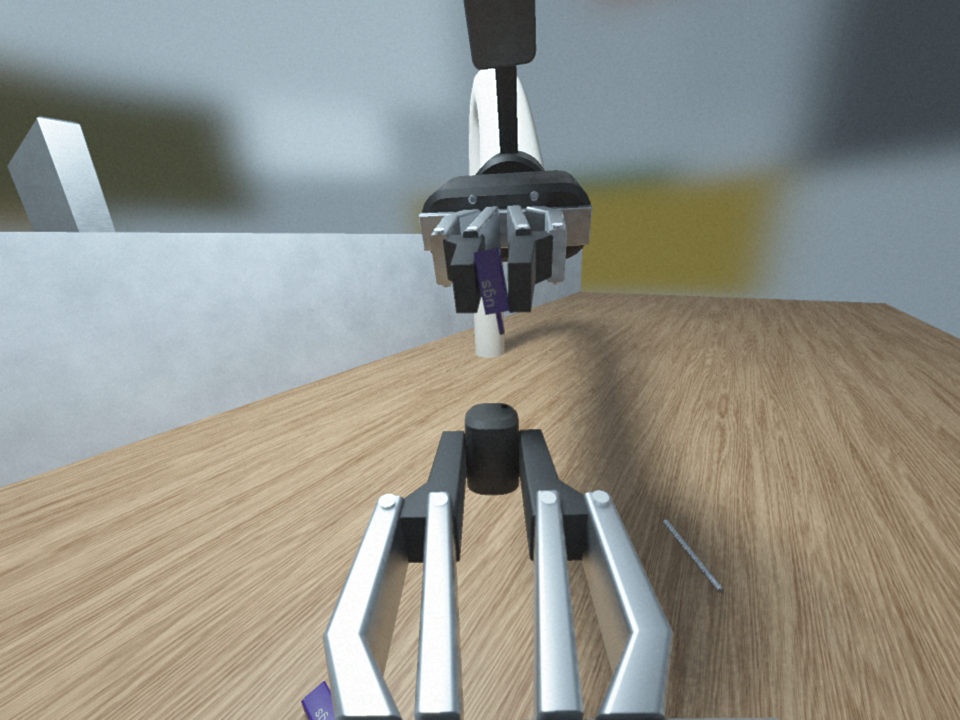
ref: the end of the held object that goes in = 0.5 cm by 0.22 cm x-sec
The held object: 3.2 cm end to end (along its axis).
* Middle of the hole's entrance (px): [504, 406]
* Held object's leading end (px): [502, 333]
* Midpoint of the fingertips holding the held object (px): [491, 289]
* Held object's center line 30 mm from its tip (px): [487, 255]
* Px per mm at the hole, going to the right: 2.4
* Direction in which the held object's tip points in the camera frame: [0.19, 0.96, 0.22]
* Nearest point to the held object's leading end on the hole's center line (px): [503, 334]
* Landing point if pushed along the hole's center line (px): [503, 405]
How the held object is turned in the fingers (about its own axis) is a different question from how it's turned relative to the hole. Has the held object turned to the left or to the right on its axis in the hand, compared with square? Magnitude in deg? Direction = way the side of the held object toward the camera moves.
Hard to tell from this view: somewhere between 26° left and 12° right. A closer look or another angle would help.
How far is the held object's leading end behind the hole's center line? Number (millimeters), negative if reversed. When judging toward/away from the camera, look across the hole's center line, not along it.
1.2
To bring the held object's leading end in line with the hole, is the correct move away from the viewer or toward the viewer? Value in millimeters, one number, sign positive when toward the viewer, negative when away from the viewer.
1.2
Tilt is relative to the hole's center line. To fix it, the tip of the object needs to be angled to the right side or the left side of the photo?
It needs to be angled to the left side.
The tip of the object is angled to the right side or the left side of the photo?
It is angled to the right side.
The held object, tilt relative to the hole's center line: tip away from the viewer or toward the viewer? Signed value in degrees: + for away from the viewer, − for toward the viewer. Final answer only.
0
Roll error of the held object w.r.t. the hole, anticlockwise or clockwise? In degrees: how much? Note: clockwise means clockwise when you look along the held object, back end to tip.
Unclear from this view: probably between 19° clockwise and 19° anticlockwise. A closer look or another angle would help.
